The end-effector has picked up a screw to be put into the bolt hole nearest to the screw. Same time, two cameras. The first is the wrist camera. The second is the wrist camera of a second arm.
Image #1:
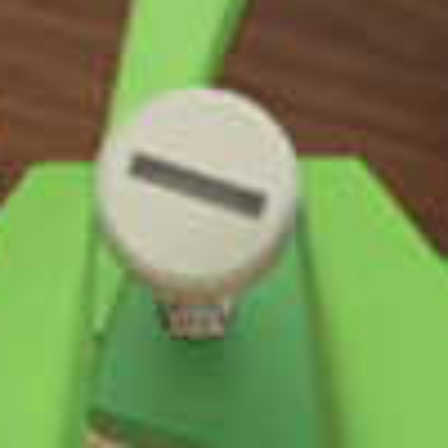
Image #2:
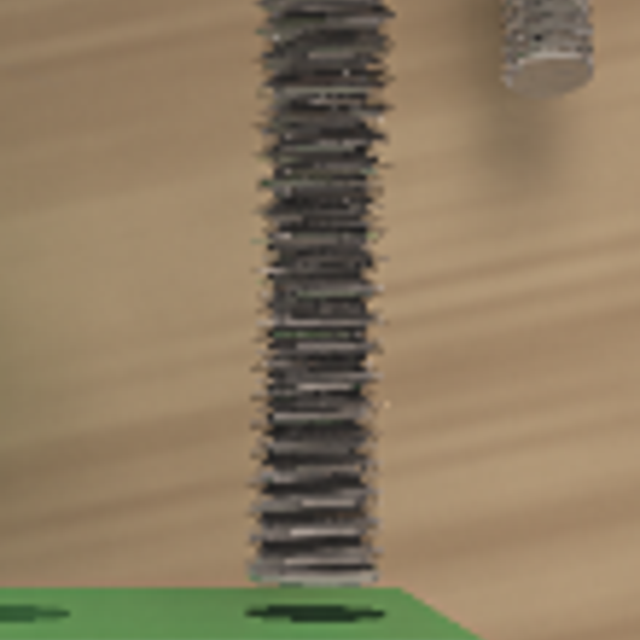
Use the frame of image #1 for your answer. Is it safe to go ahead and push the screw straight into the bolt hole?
Yes. It's lined up and straight, so slide it straight in.
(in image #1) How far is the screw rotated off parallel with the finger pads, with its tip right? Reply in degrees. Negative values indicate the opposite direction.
0
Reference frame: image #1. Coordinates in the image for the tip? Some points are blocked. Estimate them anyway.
[196, 301]
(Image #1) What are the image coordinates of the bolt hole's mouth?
[196, 302]
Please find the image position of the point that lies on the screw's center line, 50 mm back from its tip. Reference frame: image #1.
[196, 204]
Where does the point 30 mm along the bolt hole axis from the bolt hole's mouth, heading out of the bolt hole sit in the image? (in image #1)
[194, 253]
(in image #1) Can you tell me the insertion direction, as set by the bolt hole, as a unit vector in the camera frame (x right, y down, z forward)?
[-0.01, 0.25, 0.97]
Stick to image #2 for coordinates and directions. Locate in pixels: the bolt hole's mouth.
[315, 613]
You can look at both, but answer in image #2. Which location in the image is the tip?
[313, 580]
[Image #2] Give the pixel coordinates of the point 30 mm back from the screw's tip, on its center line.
[324, 44]
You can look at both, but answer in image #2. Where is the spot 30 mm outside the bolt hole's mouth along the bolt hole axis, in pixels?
[326, 78]
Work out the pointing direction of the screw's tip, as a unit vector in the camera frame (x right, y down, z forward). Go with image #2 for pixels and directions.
[0.00, 0.99, 0.16]
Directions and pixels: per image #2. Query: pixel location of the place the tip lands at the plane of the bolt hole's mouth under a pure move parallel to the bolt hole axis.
[312, 613]
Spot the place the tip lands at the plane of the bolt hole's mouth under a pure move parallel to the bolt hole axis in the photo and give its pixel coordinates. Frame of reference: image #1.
[196, 303]
